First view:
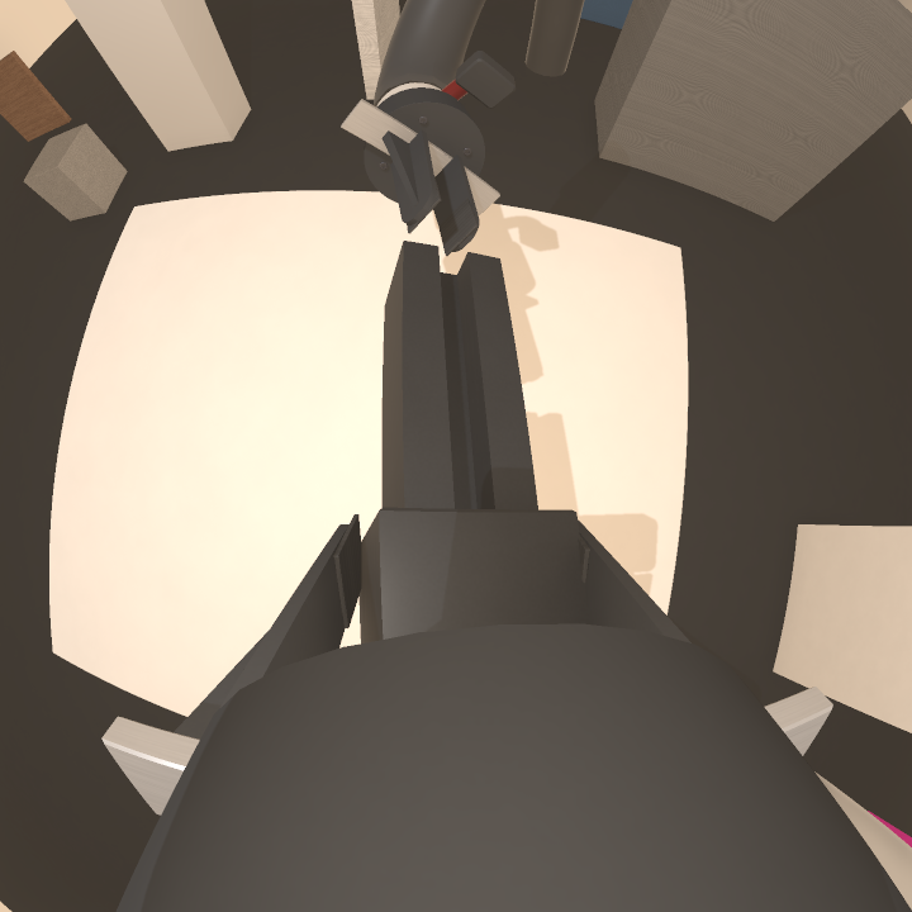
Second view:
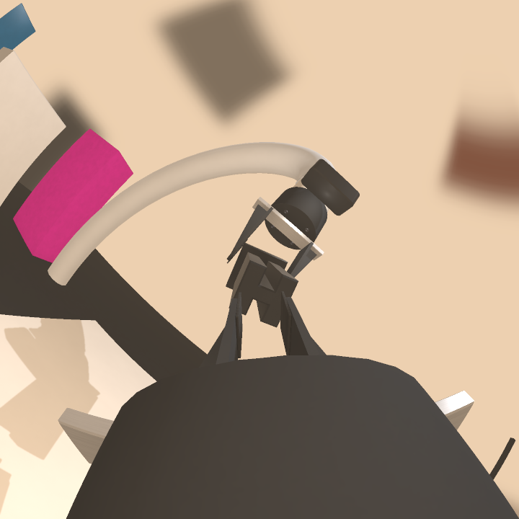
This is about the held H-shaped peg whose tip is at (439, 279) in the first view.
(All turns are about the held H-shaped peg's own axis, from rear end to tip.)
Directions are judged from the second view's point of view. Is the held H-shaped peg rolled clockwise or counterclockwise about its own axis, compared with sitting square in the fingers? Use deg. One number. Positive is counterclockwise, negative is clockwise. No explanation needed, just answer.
17
